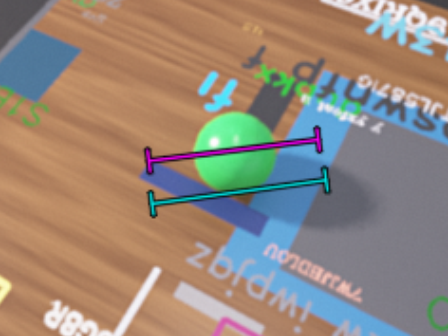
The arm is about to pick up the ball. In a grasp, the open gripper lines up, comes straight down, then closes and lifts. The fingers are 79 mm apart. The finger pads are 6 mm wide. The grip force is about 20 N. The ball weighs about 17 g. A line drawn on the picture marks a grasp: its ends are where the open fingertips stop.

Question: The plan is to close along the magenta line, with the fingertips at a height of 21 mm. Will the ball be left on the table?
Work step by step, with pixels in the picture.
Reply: Open fingertips: (148, 160) and (318, 139)
Way in: clear.
The fingers overlap it by 16 mm from their tips.
Width at the pads: 36 mm
Once gripped, the pads press on it about 10° from head-on.
Weight: about 17 g
Center of mass: (235, 154), 1 mm horizontally from the middle of where it's gripped
The pads can hold that.
Answer: No.
